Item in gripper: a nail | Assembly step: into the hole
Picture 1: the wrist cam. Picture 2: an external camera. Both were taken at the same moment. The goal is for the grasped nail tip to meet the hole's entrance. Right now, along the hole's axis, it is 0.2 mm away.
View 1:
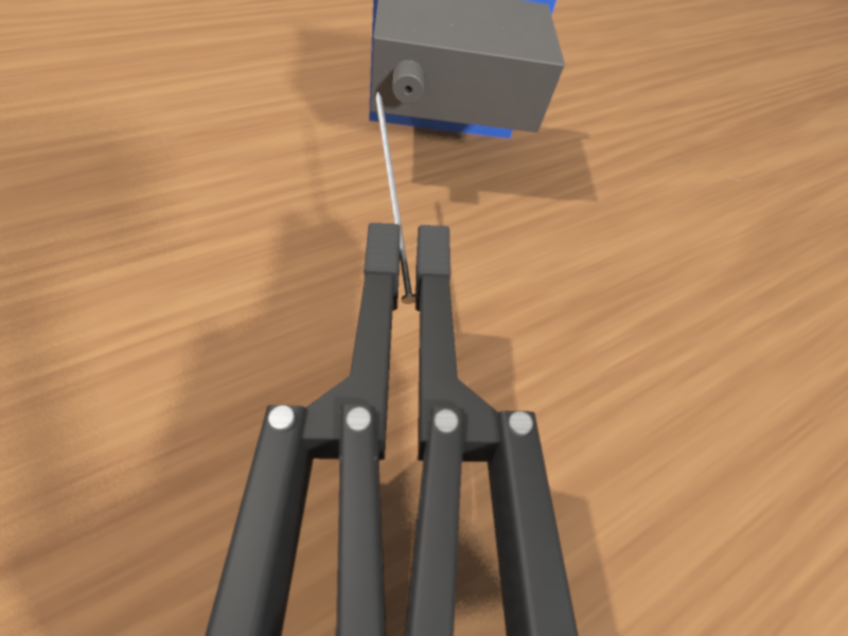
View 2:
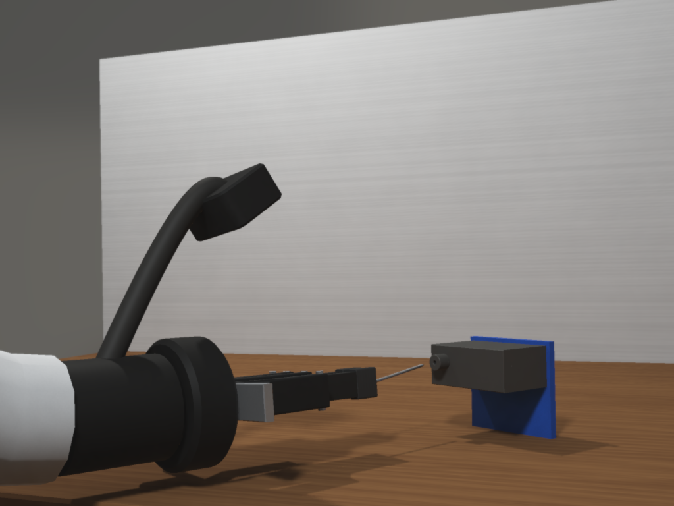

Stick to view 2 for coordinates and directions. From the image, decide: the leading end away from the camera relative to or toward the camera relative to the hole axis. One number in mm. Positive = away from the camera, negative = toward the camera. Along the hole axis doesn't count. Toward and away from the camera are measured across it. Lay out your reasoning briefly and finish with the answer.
View 2: leading end at [423, 364], hole at [434, 362]
View 1: leading end at [377, 92], hole at [408, 90]
Let g be the gap along the axis, d the offset away from view 2's camera, and s the offset downward in view 2
s ≈ 0.6 mm
In view 2 it looks 7.4 mm out along the axis: 0.72 g + 0.7 d = 7.4
In view 1 it looks -10.3 mm across the axis (right is positive): -1.0 d + 0.09 s = -10.3
Solving: g = 0.2 mm, d = 10.4 mm
Answer: 10.4
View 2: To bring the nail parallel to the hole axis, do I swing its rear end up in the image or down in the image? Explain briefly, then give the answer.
Leading end at [423, 364]
50 mm back along its center line: [378, 380]
If it were straight, that would be at [368, 370]
The difference has a component of 10.5 px down in the image
At about 1.56 px/mm, that's 10.5 / 1.56 = 6.7 mm
Its rear end leans asin(6.7 / 50) = 8° that way, so its leading end points up in the image
Answer: up
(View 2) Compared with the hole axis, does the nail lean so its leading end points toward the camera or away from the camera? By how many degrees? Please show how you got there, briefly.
If it were straight, the nail would be seen about 46° from end-on
It's seen about 38° from end-on
Its rear end leans 46 - 38 = 8° toward the camera, so its leading end points away from the camera
Answer: away, 8°
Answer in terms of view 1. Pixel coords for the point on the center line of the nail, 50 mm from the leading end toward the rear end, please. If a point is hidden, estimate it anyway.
[395, 210]
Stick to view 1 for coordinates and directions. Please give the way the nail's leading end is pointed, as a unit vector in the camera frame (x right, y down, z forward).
[-0.15, -0.90, 0.41]
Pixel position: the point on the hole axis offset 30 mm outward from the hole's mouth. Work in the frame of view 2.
[401, 366]
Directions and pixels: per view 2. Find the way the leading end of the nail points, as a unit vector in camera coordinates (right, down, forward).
[0.66, -0.11, 0.74]
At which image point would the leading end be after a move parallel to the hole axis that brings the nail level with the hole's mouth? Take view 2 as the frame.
[424, 364]
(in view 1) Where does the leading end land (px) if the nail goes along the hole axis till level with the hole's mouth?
[377, 92]
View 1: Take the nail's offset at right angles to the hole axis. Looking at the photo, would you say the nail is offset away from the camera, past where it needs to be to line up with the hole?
Yes
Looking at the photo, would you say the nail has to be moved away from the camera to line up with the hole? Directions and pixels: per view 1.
No
